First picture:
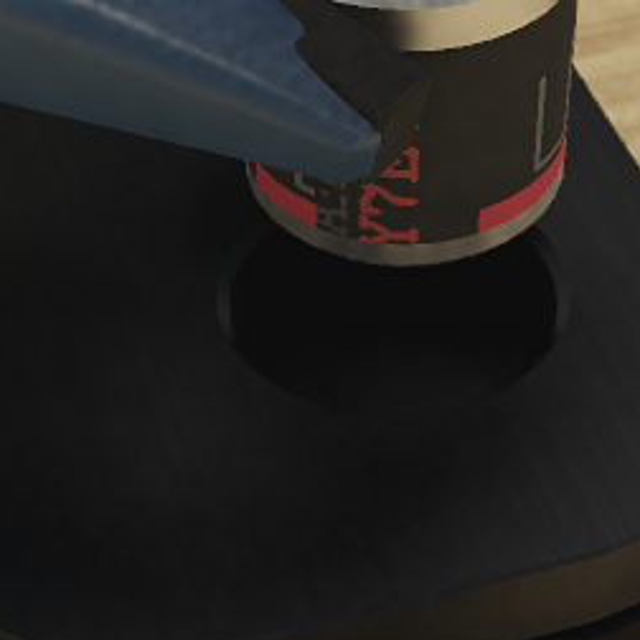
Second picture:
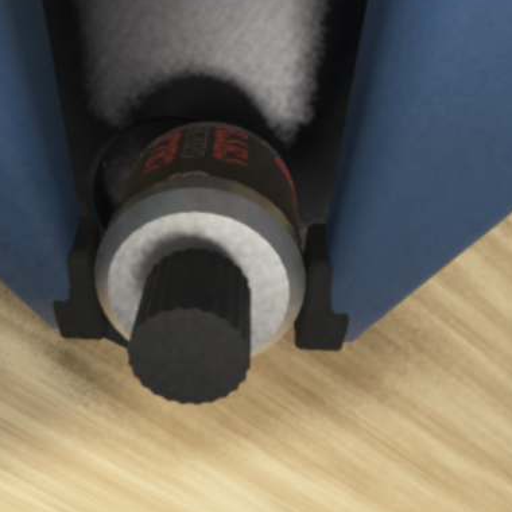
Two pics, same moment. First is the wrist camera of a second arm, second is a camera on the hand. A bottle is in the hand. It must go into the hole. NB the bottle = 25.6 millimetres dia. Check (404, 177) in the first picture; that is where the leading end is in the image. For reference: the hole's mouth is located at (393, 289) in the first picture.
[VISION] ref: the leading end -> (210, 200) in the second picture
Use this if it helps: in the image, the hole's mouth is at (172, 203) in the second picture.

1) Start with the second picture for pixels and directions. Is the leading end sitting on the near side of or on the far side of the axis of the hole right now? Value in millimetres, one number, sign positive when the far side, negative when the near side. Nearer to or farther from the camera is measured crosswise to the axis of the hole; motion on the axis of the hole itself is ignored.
-4
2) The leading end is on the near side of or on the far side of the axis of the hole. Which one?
near side
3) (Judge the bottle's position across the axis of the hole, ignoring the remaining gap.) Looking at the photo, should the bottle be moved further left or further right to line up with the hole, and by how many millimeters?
Further left, 6 mm
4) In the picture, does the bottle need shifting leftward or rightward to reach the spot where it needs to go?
It needs shifting leftward.
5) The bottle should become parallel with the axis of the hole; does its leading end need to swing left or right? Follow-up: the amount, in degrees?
0°
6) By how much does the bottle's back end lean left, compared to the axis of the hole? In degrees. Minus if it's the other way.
0
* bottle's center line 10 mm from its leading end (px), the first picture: (405, 74)
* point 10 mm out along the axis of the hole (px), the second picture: (165, 230)
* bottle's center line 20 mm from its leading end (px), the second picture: (201, 266)
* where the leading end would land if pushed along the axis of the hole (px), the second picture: (212, 185)
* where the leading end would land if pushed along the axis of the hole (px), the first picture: (404, 231)
